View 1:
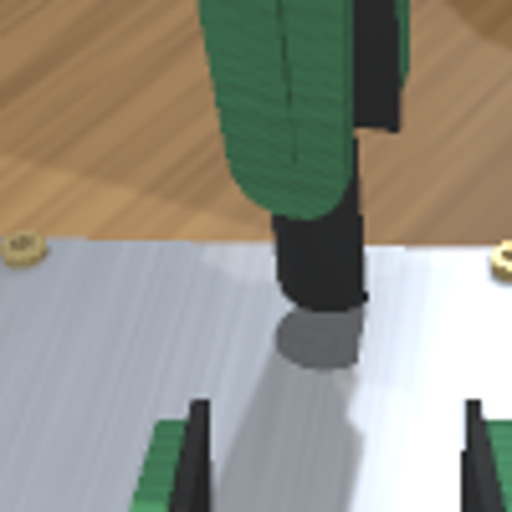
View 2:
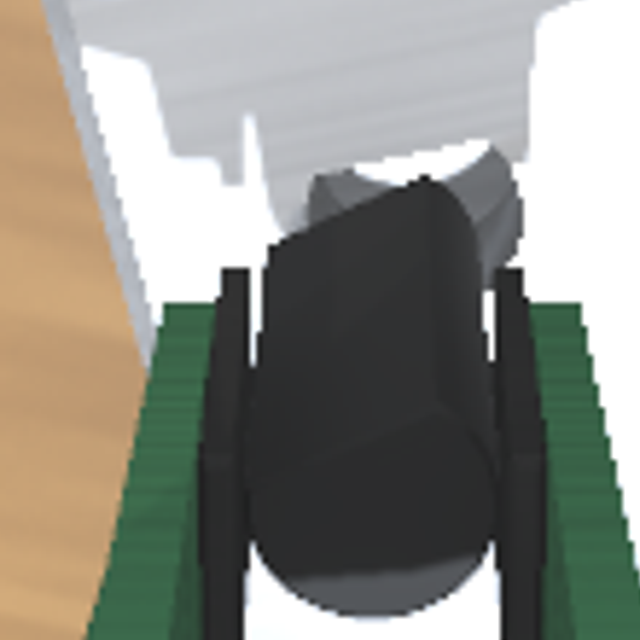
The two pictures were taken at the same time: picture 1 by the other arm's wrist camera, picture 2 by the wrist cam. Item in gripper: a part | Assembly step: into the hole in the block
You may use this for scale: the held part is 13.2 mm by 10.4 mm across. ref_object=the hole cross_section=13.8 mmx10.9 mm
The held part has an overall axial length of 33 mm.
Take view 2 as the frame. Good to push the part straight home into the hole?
No. Turn the part 13.0° clockwise, as seen from its tail end. Move the part 2 mm right. Then guide it straight in.
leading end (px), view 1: (332, 279)
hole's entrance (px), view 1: (329, 333)
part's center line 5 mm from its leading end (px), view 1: (329, 247)
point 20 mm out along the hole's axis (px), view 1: (318, 202)
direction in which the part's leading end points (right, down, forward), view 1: [0.06, 0.76, 0.64]
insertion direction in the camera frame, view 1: [0.06, 0.78, 0.62]
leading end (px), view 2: (372, 259)
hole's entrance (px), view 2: (415, 216)
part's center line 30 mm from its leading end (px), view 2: (372, 478)
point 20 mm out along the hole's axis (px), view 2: (408, 349)
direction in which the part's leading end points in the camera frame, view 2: [0.00, -0.32, 0.95]
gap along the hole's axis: 7 mm
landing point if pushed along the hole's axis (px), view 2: (375, 218)
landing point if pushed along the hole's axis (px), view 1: (335, 320)
